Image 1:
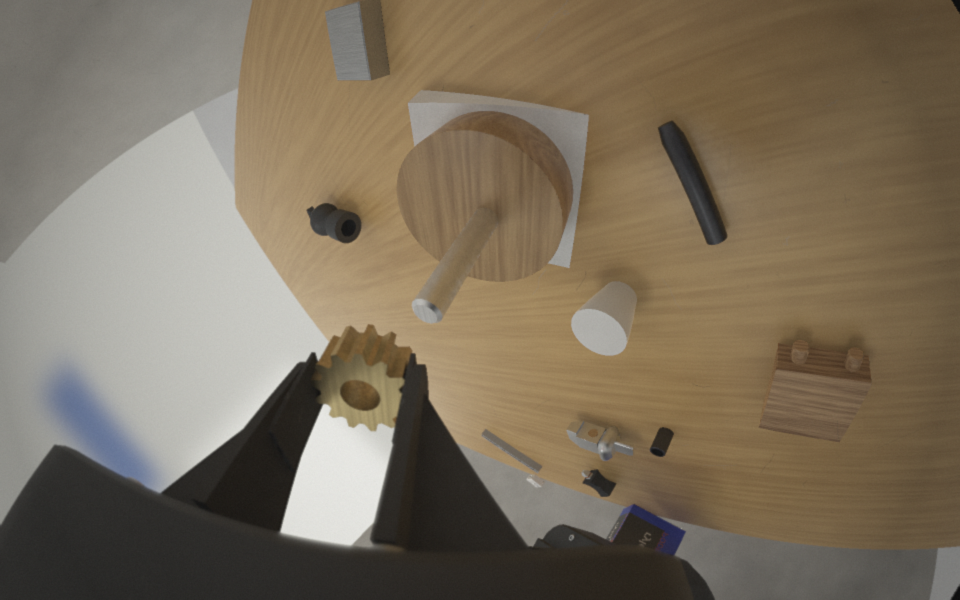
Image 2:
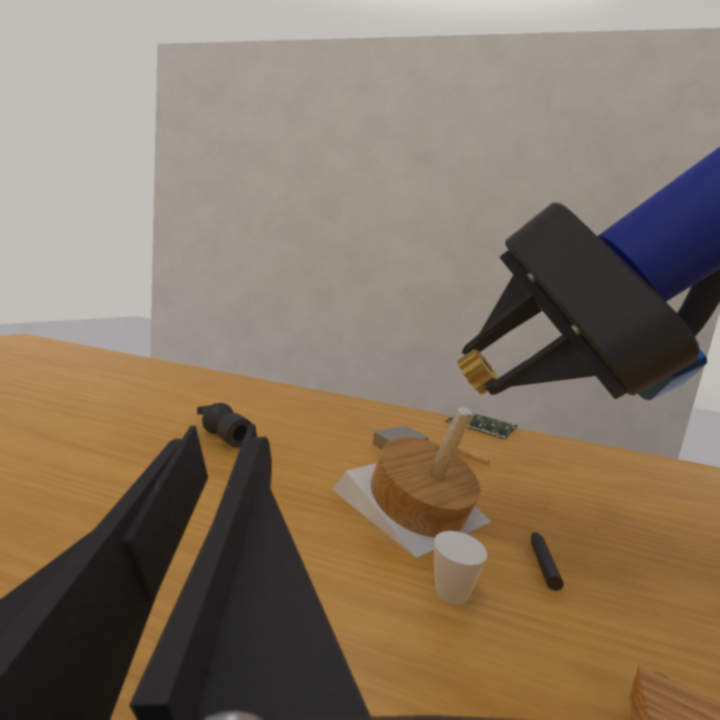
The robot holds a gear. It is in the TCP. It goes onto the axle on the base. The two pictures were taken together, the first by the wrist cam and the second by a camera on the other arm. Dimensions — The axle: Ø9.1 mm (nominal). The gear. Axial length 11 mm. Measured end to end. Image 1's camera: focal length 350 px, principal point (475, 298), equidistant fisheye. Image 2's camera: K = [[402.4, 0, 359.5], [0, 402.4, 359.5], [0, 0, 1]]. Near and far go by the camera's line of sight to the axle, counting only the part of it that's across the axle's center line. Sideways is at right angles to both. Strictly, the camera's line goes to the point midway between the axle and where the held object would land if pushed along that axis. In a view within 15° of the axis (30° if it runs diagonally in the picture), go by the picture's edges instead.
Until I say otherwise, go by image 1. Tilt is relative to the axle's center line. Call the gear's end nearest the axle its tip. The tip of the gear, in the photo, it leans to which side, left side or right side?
left

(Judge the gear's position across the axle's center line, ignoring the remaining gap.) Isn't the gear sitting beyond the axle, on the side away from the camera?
Yes

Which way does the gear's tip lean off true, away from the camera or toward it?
Away

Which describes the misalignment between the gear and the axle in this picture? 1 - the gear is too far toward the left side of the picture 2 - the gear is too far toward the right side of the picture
1

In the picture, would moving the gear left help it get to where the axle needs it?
No

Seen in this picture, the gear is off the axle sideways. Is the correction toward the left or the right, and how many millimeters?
Toward the right, 4.7 mm
